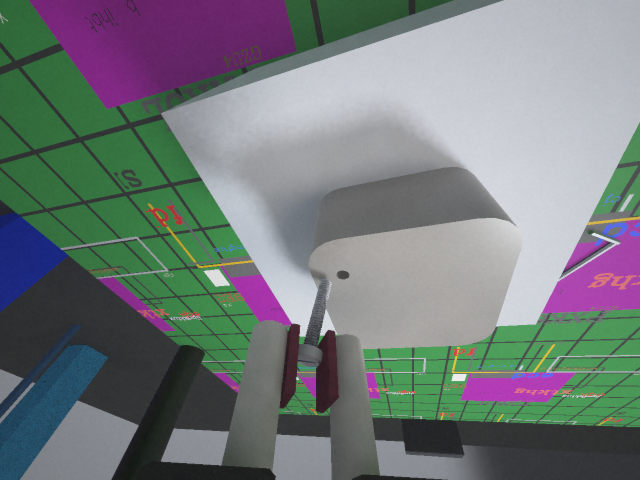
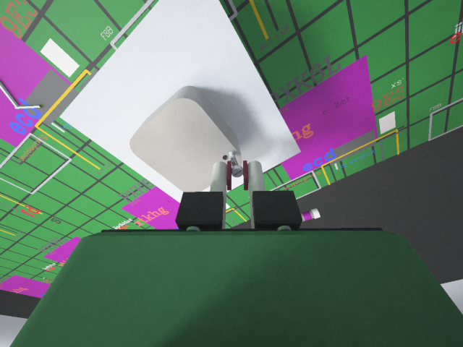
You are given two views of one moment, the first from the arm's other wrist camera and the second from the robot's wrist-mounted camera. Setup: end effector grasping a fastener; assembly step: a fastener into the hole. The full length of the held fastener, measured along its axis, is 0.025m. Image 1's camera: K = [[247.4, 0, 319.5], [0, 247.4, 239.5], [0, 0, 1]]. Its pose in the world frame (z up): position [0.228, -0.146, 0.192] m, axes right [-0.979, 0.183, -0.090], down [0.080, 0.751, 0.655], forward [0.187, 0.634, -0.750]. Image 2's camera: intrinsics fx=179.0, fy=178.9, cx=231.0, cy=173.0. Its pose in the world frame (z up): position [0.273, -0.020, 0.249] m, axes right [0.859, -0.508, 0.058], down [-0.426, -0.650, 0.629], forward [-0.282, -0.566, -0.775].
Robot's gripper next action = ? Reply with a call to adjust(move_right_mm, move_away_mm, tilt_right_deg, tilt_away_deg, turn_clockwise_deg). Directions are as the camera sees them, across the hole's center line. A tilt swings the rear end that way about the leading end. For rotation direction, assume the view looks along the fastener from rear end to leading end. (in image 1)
adjust(5.4, -2.5, 7, -3, 0)
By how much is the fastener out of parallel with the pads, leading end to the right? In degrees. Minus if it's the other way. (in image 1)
10
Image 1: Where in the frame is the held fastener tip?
(326, 282)
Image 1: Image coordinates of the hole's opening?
(342, 275)
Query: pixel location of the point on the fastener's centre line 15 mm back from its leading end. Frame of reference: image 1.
(315, 324)
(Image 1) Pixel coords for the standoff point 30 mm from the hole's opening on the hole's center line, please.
(340, 372)
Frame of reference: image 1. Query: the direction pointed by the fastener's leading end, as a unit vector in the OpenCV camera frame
[0.22, -0.68, 0.70]
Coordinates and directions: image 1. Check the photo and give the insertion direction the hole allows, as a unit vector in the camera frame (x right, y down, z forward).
[0.09, -0.65, 0.75]
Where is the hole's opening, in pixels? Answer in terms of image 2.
(225, 157)
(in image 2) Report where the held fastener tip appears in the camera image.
(231, 153)
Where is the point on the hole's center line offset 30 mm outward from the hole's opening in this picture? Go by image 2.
(227, 184)
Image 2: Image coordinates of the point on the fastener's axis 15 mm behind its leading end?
(234, 164)
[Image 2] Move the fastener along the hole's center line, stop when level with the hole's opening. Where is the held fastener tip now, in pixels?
(231, 152)
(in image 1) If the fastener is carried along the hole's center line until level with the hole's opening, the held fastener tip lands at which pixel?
(326, 278)
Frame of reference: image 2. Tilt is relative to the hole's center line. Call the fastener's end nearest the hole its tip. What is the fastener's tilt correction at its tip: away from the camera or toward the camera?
The tip needs 5° toward the camera.
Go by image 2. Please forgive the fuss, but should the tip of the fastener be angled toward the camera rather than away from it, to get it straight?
Yes
